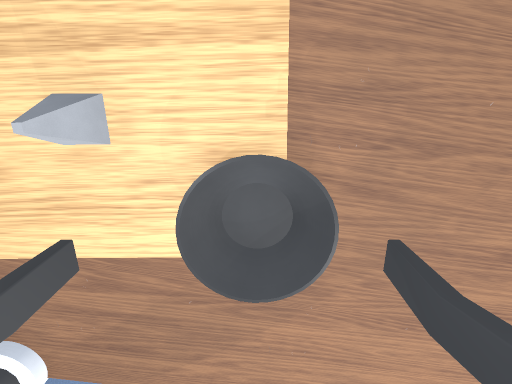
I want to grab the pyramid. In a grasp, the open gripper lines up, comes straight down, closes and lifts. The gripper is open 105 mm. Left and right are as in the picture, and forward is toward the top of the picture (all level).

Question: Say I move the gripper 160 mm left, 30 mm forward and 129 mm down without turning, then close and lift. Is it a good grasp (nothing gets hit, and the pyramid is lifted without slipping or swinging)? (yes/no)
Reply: yes
